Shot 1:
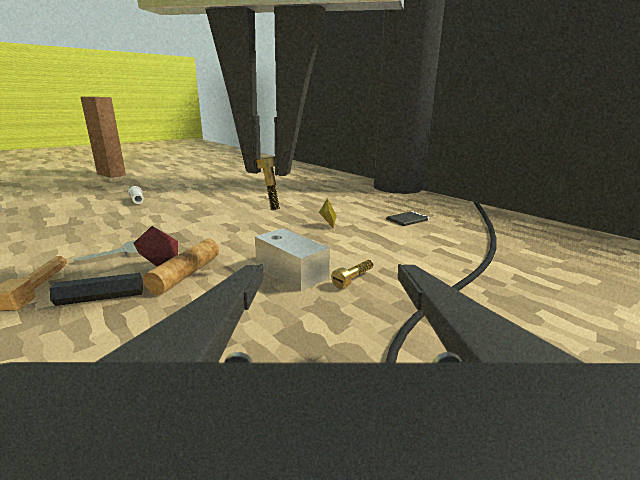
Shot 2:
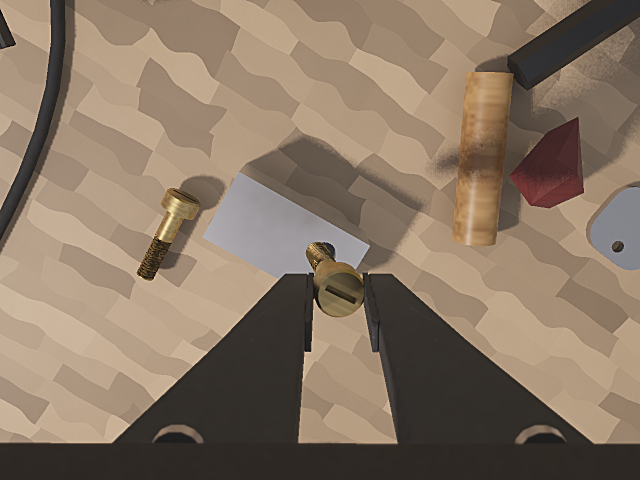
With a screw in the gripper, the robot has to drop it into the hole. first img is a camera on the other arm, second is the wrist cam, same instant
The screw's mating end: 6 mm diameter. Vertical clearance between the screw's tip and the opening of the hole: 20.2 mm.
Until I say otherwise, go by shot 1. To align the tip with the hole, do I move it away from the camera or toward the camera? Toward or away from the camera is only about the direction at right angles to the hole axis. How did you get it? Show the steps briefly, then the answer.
Shot 1: tip at (275, 209), hole at (276, 237)
Shot 2: tip at (316, 252), hole at (324, 253)
Let g be the gap along the axis, d the offset away from shot 1's camera, and s the offset to the right in shot 1
s ≈ -0.1 mm
In shot 1 it looks 16.5 mm out along the axis: 0.93 g + 0.37 d = 16.5
In shot 2 it looks -0.5 mm out along the axis: 0.26 g + 0.91 d + 0.32 s = -0.5
Solving: g = 20.2 mm, d = -6.3 mm
So: Away
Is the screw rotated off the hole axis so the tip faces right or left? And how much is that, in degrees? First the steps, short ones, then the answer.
Tip at (275, 209)
20 mm back along its center line: (269, 174)
If it were straight, that would be at (274, 175)
The difference has a component of 4.9 px left
At about 1.78 px/mm, that's 4.9 / 1.78 = 2.8 mm
Its back end leans asin(2.8 / 20) = 8° that way, so its tip points right
So: Right, 8 degrees
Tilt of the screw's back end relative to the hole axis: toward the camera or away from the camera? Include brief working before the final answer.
If it were straight, the screw would be seen about 73° from end-on
It's seen about 80° from end-on
Its back end leans 80 - 73 = 7° away from the camera, so its tip points toward the camera
So: Away
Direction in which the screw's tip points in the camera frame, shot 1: [0.14, 0.95, 0.27]
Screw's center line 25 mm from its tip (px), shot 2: (336, 286)
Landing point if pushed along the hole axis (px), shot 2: (316, 234)
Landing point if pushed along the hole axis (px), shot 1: (276, 241)
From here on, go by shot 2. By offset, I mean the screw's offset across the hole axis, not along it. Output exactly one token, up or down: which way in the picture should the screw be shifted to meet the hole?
down
